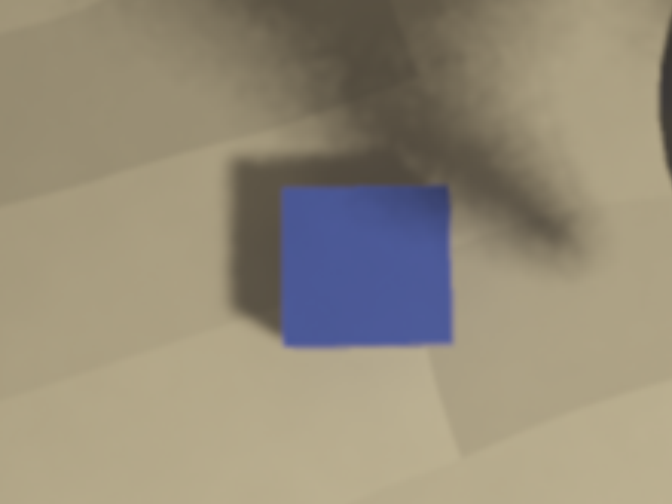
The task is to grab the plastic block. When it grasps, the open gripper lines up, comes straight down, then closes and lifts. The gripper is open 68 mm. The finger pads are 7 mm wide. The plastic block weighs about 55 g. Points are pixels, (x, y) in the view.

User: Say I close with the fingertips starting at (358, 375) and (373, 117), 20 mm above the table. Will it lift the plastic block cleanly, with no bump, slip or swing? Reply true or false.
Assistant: true
